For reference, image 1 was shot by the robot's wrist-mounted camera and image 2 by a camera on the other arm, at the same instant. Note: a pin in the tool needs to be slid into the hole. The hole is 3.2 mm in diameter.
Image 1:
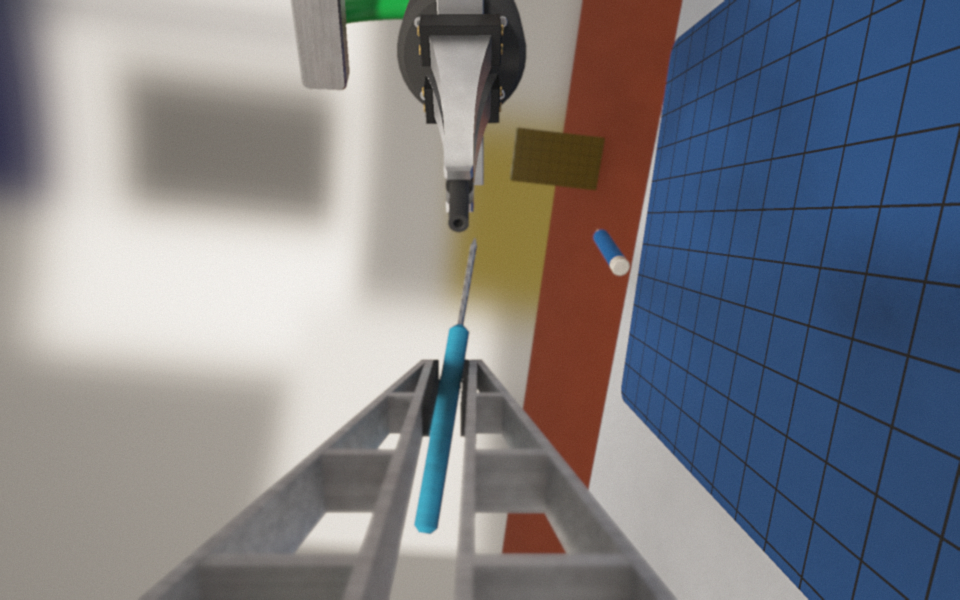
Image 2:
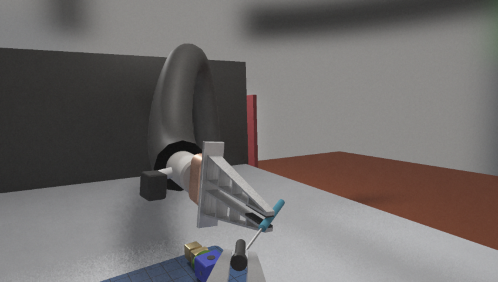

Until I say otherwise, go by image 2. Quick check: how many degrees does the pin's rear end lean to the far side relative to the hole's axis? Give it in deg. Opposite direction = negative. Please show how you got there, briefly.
Leading end at (245, 250)
50 mm back along its center line: (270, 217)
If it were straight, that would be at (247, 222)
The difference has a component of 9.0 px to the near side
At about 1.2 px/mm, that's 9.0 / 1.2 = 7.5 mm
Its rear end leans asin(7.5 / 50) = 9° that way, so its leading end points to the far side
Final answer: -9
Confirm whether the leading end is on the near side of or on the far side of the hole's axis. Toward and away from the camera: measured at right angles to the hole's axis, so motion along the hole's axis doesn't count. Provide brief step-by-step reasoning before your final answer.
Image 2: leading end at (245, 250), hole at (240, 243)
Image 1: leading end at (475, 237), hole at (458, 223)
Let g be the gap along the axis, d the offset away from image 2's camera, and s the offset to the right in image 2
s ≈ 3.5 mm
In image 2 it looks -3.6 mm out along the axis: 0.4 g - 0.92 d + 0.02 s = -3.6
In image 1 it looks 4.1 mm out along the axis: 0.58 g - 0.02 d + 0.81 s = 4.1
Solving: g = 2.4 mm, d = 5.0 mm
Final answer: Far side
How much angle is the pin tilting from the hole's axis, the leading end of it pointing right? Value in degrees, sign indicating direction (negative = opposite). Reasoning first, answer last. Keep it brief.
Leading end at (245, 250)
50 mm back along its center line: (270, 217)
If it were straight, that would be at (247, 222)
The difference has a component of 22.4 px right
At about 1.23 px/mm, that's 22.4 / 1.23 = 18.2 mm
Its rear end leans asin(18.2 / 50) = 21° that way, so its leading end points left
Final answer: -21
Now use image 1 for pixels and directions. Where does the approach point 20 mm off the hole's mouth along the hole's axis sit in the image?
(457, 266)
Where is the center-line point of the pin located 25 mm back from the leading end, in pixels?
(462, 312)
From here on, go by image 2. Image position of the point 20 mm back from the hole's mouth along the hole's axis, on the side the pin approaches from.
(241, 231)
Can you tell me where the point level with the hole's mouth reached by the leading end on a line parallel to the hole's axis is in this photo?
(245, 251)
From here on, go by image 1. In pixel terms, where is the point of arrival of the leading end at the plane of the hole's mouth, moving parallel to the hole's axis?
(475, 233)
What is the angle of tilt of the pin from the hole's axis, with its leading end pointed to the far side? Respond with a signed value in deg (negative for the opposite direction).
-22
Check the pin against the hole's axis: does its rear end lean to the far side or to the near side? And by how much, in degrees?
Far side, 22 degrees
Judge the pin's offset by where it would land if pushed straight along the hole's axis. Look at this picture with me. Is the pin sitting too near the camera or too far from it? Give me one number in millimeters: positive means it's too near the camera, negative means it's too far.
-3.5 mm
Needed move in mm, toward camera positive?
3.5 mm
